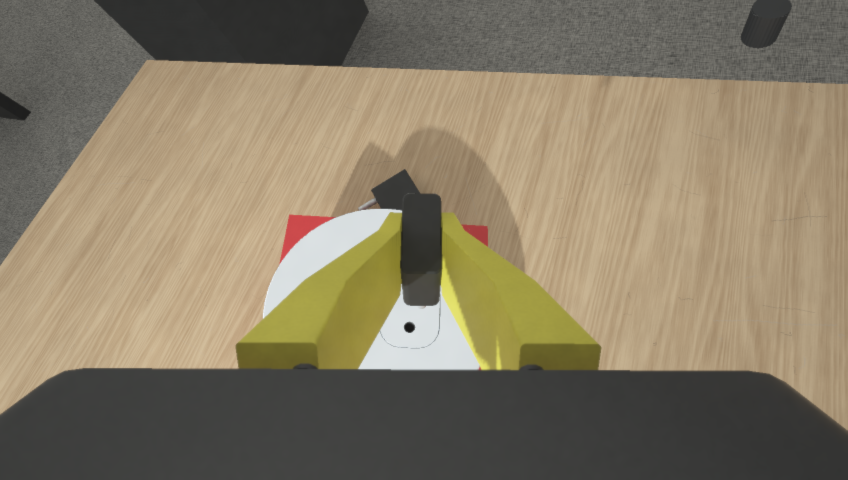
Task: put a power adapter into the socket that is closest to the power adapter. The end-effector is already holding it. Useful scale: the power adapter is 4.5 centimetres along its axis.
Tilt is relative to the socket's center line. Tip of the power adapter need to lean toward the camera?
No
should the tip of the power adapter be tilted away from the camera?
yes
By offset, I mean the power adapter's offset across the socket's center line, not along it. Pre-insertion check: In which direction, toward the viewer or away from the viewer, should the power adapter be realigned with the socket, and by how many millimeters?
Away from the viewer, 5.8 mm
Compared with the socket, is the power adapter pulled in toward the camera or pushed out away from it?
Pulled in
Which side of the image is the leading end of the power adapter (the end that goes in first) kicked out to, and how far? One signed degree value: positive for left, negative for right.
-3°
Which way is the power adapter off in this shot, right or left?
It's off to the right.
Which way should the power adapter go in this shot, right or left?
It should go left.
